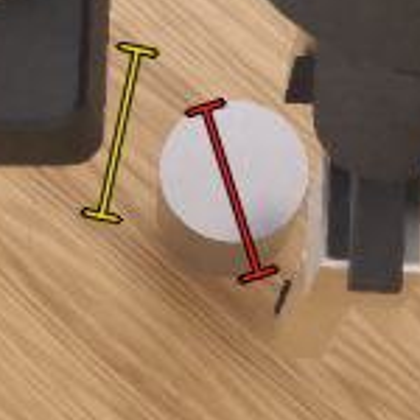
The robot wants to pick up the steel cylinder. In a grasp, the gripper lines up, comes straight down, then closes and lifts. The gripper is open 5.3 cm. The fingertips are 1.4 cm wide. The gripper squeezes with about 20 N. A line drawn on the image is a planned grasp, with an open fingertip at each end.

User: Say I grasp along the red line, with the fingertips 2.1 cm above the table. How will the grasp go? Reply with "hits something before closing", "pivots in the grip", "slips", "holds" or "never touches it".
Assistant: holds
